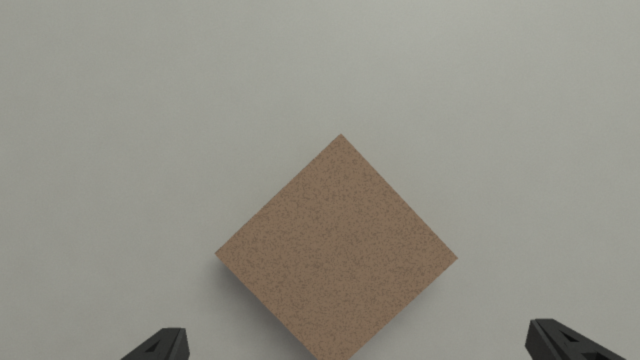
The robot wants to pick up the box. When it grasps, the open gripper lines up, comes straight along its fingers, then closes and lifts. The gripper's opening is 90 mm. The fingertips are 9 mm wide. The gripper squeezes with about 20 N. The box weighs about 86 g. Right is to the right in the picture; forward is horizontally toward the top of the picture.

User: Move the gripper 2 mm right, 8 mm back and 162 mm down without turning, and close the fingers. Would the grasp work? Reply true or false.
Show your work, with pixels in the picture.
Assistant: Open fingertips: [265, 243] and [406, 239]
Their height above the table: 6 mm
Way in: a finger hits the box at [258, 280].
Answer: false

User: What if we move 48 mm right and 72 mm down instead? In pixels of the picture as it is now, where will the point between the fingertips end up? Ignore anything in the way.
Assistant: [453, 265]
